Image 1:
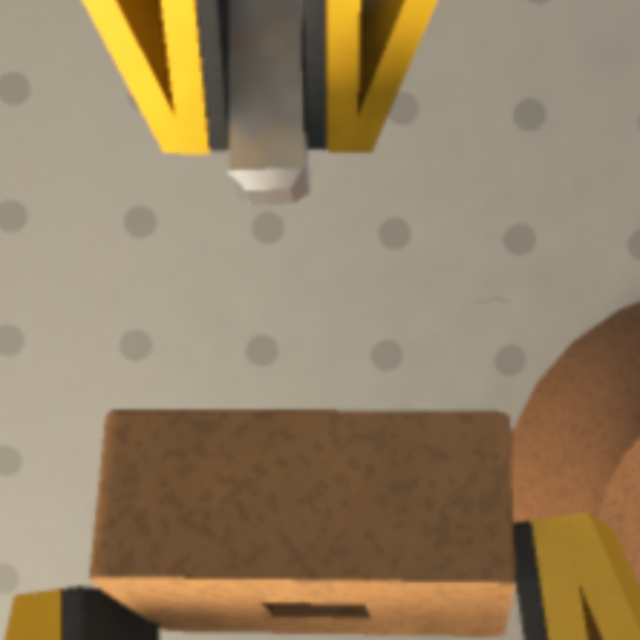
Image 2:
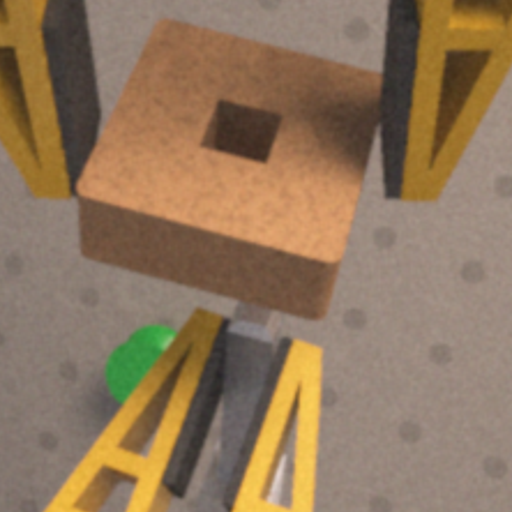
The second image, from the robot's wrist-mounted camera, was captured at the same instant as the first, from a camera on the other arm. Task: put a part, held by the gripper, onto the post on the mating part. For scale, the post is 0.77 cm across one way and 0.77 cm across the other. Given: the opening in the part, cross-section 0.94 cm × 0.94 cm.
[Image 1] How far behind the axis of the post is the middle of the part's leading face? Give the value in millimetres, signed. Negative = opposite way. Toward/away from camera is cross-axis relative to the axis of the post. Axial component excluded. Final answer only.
-1.0

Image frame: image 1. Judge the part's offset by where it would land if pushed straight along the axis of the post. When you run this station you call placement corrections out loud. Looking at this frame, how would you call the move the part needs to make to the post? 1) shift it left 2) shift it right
1

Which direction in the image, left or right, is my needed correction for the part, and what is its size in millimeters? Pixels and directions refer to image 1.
Left, 4.7 mm

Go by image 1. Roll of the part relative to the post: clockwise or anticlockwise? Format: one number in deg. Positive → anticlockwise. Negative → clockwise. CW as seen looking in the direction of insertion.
1

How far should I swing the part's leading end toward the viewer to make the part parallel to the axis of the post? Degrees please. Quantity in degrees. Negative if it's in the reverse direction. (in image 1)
3

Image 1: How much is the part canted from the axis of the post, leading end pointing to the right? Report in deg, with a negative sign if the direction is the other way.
3

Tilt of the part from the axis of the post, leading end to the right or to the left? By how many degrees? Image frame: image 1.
3° right

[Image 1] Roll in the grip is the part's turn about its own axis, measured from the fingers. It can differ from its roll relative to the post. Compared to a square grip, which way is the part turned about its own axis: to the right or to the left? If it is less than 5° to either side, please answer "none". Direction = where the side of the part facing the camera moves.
right
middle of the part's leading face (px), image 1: [322, 457]
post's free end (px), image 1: [270, 197]
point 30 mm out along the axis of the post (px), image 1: [274, 489]
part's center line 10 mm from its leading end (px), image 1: [319, 564]
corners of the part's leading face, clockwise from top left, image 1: [101, 408], [511, 409], [501, 497], [175, 494]
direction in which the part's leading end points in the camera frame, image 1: [0.02, -0.90, 0.43]
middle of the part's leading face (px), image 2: [234, 195]
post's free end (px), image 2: [257, 312]
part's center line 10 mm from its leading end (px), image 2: [239, 150]
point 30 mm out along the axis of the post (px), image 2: [268, 187]
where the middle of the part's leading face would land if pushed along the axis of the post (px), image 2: [227, 308]
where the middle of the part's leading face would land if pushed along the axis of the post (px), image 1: [315, 192]
